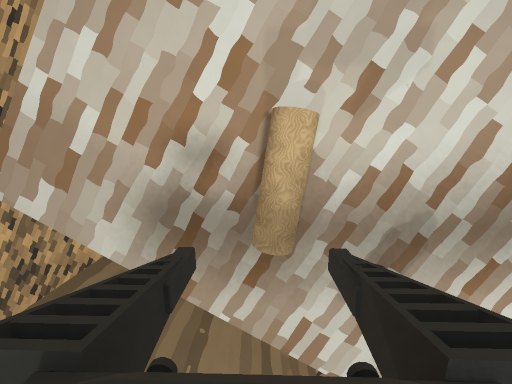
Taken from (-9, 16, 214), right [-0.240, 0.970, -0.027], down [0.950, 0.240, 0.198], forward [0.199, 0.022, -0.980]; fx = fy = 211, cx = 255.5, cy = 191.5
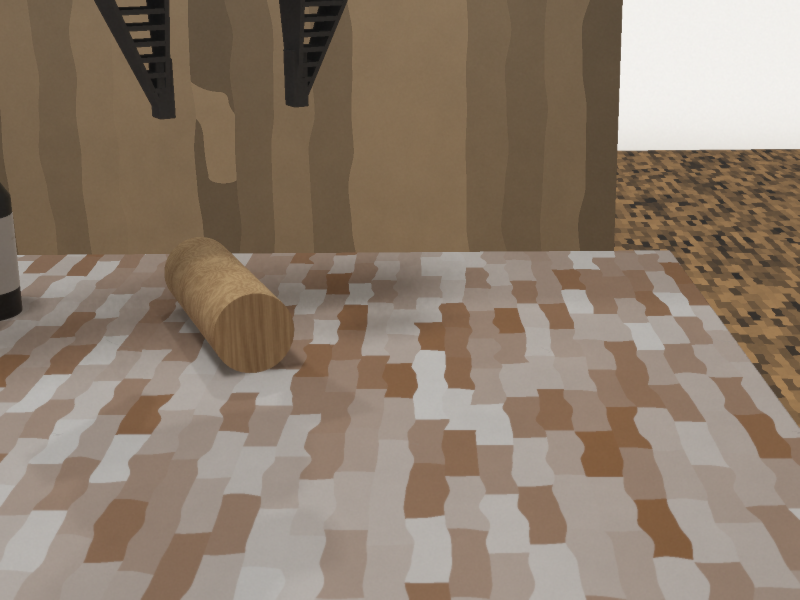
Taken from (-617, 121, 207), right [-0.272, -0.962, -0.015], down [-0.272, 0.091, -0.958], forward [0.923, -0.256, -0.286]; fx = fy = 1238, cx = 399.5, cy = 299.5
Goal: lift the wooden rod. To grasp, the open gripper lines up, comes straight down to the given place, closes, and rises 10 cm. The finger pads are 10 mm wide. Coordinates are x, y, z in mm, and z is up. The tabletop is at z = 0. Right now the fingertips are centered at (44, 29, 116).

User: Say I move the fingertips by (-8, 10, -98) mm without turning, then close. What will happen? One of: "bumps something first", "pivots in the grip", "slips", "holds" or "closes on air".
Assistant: holds

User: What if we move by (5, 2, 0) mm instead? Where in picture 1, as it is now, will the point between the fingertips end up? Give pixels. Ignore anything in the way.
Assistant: (263, 268)

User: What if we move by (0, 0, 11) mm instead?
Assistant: (261, 271)

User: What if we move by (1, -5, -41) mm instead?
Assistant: (253, 229)

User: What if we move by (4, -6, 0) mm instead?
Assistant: (248, 264)

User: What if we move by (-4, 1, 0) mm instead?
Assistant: (264, 251)

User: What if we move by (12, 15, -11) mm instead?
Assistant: (282, 273)

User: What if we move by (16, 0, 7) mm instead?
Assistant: (253, 295)

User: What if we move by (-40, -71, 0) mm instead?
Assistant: (133, 146)
